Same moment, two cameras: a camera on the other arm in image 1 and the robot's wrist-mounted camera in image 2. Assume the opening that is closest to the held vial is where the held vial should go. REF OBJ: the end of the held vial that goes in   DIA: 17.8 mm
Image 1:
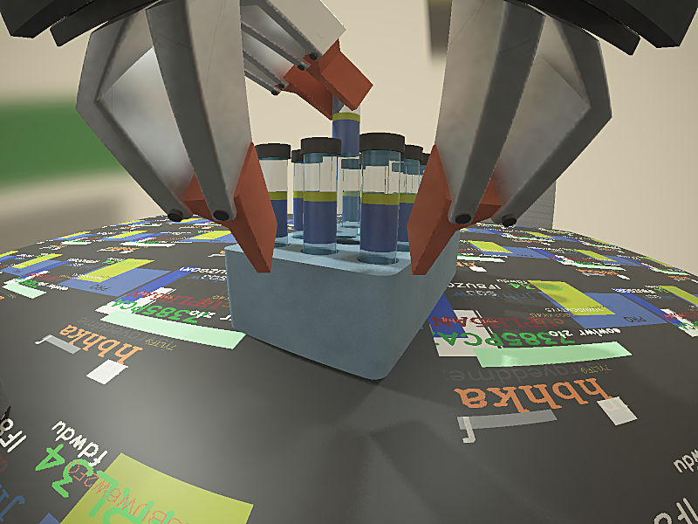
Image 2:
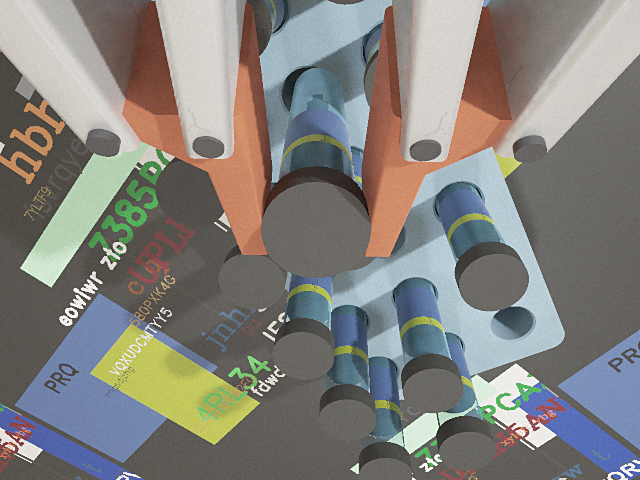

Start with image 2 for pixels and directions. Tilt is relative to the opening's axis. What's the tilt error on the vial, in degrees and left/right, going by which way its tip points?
2.7° left
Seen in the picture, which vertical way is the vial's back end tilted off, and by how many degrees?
Down, 1.7°
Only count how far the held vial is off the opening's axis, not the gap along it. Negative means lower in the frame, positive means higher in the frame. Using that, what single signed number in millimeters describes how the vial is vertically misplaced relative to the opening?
+2 mm
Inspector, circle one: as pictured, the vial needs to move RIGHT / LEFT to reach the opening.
Left
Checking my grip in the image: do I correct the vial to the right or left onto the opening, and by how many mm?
Left, 4 mm
